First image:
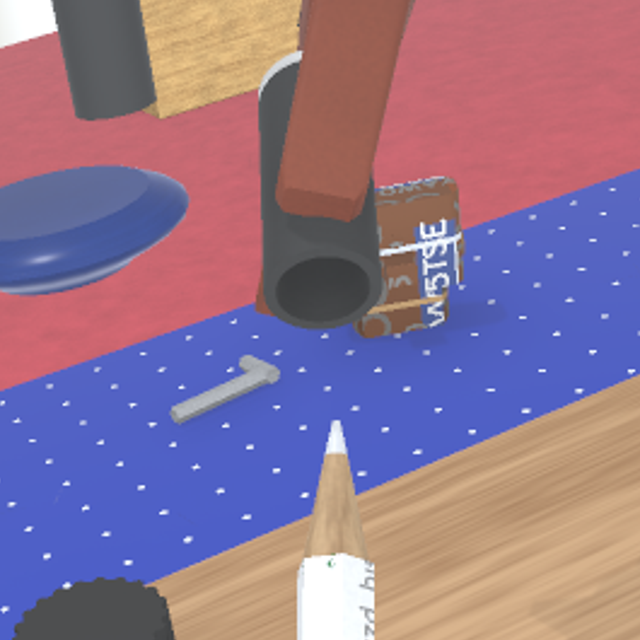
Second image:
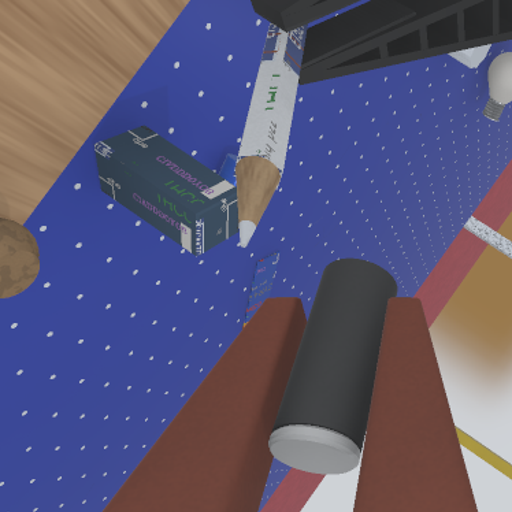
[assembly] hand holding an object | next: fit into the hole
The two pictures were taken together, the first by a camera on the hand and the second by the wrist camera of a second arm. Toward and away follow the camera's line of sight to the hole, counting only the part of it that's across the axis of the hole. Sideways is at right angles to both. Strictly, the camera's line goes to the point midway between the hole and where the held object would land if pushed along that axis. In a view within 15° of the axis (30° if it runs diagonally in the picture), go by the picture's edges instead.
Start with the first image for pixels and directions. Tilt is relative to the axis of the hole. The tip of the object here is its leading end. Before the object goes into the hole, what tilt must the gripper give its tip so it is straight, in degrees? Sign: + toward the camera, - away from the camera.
-10°

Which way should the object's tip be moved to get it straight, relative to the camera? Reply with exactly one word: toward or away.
away

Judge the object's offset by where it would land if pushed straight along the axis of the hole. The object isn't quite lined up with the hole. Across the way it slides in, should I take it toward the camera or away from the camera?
toward

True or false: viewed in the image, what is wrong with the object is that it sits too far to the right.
True

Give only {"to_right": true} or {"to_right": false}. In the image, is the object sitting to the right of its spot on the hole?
{"to_right": true}

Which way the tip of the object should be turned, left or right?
It should be turned to the left.

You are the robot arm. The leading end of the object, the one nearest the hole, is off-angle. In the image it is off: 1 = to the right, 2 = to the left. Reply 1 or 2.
1

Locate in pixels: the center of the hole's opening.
(322, 290)

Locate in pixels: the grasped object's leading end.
(336, 422)

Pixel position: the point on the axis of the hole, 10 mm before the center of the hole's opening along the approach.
(326, 354)

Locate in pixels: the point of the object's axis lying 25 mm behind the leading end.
(335, 596)

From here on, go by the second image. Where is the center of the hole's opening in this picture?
(360, 283)

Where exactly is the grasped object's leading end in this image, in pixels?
(243, 245)

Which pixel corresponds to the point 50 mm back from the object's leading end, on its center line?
(274, 94)

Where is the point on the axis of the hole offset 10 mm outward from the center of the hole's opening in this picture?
(370, 245)

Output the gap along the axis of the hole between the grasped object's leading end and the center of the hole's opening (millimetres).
3.0 mm

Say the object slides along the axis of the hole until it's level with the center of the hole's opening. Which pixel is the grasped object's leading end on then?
(238, 257)

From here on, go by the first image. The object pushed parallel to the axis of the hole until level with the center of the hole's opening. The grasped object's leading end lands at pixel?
(335, 404)
